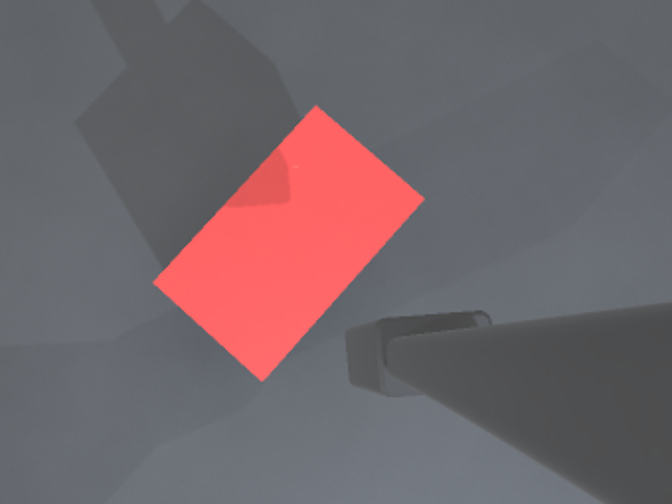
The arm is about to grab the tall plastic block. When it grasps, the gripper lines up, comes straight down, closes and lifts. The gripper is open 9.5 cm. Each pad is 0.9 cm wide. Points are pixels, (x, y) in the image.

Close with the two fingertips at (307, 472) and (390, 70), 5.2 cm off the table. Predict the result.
It slips out as the fingers close.
